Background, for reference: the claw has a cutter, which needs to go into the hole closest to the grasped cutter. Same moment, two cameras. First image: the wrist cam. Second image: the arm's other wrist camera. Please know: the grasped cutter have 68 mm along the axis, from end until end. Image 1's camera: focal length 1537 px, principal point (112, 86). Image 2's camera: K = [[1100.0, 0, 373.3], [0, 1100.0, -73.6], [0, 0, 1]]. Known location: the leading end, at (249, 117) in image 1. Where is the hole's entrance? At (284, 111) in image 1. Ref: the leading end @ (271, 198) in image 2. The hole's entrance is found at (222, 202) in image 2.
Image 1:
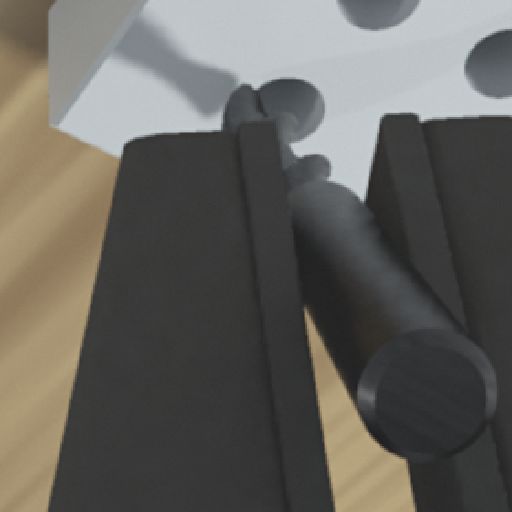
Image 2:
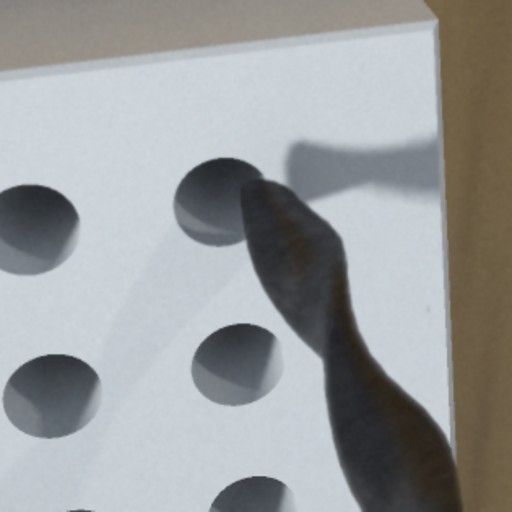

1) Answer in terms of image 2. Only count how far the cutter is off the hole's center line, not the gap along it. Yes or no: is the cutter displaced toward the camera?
Yes

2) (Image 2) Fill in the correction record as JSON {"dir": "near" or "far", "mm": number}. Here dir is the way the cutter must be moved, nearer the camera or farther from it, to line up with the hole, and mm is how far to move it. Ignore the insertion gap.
{"dir": "far", "mm": 1}

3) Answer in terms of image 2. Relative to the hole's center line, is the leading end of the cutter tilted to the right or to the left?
left

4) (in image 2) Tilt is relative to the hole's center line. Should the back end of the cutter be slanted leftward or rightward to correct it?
It should be slanted leftward.

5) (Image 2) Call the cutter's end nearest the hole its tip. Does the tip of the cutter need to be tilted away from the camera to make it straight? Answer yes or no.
yes

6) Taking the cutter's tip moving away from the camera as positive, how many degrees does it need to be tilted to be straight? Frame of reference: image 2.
21°
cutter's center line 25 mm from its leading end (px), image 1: (291, 182)
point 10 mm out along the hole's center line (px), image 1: (300, 178)
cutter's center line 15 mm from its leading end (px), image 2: (352, 367)
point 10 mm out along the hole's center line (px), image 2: (232, 274)
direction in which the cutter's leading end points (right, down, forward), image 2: [-0.41, -0.52, 0.75]
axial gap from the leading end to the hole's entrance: 2 mm
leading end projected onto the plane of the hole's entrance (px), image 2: (268, 184)
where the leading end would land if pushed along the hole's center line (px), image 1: (246, 103)

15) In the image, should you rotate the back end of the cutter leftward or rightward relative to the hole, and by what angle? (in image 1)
Leftward, 5°

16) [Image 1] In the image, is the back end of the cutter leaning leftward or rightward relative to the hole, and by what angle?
Rightward, 5°
